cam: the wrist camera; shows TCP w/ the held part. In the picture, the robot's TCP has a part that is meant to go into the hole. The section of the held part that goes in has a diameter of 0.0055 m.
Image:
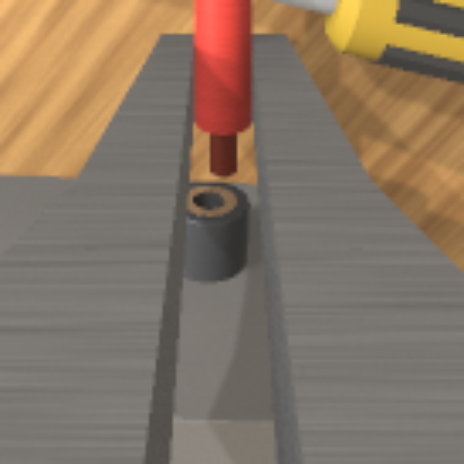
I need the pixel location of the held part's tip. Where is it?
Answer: [223, 172]

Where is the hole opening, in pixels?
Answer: [209, 200]

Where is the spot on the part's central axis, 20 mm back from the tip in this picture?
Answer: [223, 78]

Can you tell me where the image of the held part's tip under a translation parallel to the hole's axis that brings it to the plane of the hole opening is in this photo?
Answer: [223, 178]

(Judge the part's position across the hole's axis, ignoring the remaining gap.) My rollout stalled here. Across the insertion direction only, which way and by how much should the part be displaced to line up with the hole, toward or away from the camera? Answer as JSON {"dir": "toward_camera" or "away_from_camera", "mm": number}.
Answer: {"dir": "toward_camera", "mm": 8.1}

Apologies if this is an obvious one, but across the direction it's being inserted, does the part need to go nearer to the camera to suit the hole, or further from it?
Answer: nearer

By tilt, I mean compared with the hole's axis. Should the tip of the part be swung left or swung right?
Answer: It should be swung left.

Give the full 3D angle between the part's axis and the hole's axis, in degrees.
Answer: 2
